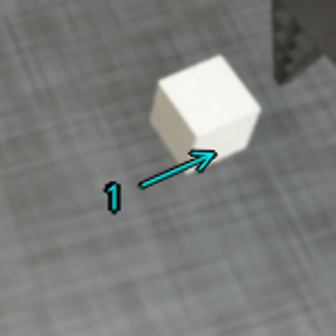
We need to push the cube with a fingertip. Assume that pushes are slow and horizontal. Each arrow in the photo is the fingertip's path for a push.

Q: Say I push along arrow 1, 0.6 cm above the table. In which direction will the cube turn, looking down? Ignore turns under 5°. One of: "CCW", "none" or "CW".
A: CCW
